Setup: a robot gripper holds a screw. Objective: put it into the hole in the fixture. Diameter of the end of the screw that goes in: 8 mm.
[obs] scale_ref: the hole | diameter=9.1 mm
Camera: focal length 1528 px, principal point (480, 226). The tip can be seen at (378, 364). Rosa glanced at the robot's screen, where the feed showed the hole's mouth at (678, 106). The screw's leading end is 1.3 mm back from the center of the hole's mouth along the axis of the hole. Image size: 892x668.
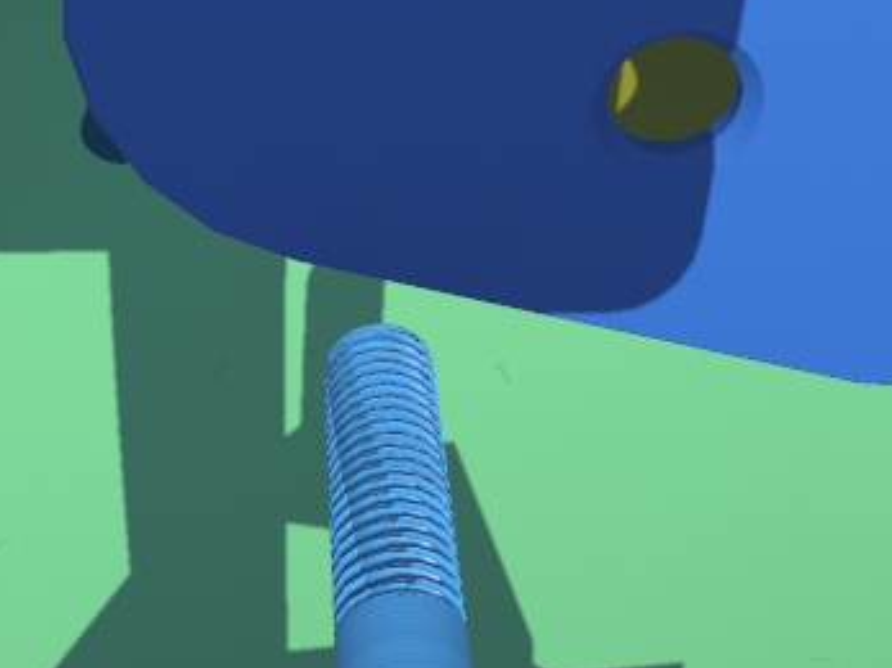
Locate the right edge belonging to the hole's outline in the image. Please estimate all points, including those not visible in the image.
(746, 96)

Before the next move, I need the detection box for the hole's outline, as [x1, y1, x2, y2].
[610, 46, 746, 163]

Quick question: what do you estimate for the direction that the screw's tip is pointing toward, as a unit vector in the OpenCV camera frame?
[-0.11, -0.54, 0.84]

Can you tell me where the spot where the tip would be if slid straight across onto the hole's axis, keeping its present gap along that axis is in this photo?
(681, 116)

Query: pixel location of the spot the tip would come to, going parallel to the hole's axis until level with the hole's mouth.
(378, 352)

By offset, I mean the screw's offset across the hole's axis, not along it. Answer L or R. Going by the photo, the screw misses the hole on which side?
L

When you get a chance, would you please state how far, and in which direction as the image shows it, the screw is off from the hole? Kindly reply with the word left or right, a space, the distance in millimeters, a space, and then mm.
left 23.0 mm

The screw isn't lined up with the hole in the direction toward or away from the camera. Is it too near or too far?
Too far

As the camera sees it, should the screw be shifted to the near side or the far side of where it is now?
the near side

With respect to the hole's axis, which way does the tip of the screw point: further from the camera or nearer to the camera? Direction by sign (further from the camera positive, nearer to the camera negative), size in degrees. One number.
+3

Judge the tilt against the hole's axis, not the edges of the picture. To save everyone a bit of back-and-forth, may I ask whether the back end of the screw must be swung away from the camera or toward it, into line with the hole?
Away

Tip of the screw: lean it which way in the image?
Right

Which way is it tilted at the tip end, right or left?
left

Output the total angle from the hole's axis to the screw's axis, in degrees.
4°
